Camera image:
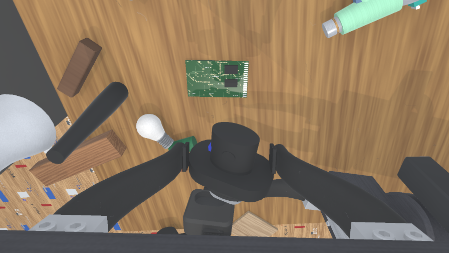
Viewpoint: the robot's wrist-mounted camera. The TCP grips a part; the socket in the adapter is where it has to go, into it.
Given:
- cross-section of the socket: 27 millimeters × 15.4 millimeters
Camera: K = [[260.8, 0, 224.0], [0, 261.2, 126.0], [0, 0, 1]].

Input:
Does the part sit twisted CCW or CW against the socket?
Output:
It sits twisted 13° CW.

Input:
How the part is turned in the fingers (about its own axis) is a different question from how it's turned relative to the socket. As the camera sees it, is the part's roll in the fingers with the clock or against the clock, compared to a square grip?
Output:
with the clock

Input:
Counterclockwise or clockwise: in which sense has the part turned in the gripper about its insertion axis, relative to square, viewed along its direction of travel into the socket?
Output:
Clockwise

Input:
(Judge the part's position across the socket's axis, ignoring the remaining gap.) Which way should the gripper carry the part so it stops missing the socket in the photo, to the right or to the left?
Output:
It should carry it to the left.

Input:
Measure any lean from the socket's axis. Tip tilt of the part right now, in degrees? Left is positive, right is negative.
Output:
+4°

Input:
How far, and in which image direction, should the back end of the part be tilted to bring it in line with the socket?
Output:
4° to the left

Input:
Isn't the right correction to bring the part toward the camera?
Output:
No

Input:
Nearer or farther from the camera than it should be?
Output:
nearer

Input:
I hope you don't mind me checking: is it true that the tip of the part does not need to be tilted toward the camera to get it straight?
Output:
No

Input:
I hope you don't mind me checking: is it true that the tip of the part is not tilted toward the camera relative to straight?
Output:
Yes
